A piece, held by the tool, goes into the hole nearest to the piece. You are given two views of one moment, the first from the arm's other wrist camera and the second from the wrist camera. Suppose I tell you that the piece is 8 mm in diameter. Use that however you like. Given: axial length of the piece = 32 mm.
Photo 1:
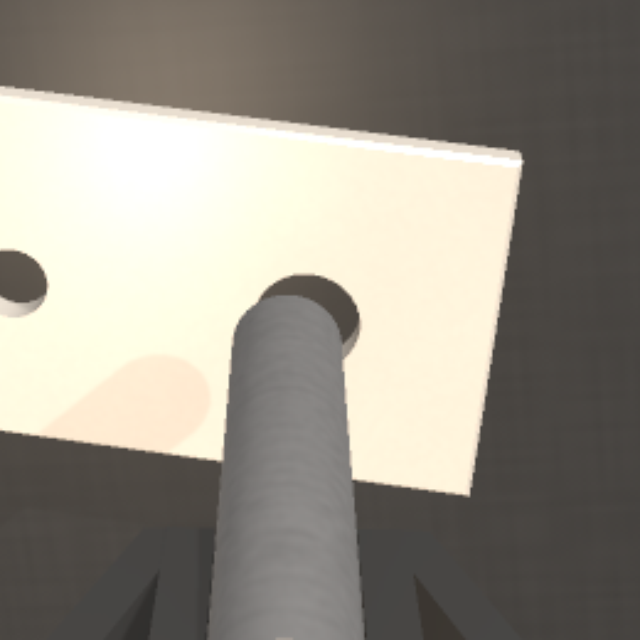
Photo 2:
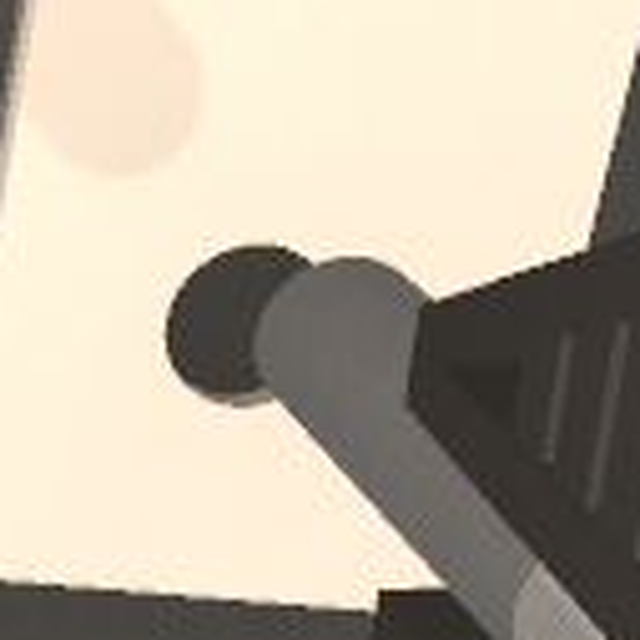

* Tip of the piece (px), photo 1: (286, 345)
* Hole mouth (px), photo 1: (306, 323)
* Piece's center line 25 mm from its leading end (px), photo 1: (286, 601)
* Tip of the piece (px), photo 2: (340, 337)
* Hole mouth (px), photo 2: (250, 326)
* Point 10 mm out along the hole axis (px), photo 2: (309, 380)
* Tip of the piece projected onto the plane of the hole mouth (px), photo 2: (298, 303)
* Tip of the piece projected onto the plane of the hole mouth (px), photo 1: (291, 296)

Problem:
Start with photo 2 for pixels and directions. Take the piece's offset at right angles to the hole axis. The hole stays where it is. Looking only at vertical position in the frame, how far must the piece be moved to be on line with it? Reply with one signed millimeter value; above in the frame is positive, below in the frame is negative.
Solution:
-1.3 mm

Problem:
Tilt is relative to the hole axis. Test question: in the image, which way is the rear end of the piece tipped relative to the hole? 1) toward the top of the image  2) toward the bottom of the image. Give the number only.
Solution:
2

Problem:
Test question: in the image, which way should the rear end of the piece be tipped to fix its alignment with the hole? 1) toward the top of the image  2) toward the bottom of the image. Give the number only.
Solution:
1

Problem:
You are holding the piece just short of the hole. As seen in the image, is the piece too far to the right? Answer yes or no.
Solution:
Yes

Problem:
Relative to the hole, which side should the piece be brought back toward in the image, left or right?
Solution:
Left

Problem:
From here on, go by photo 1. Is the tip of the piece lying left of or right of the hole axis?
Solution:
Left

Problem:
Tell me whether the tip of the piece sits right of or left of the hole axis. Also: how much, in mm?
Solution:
Left, 1.3 mm
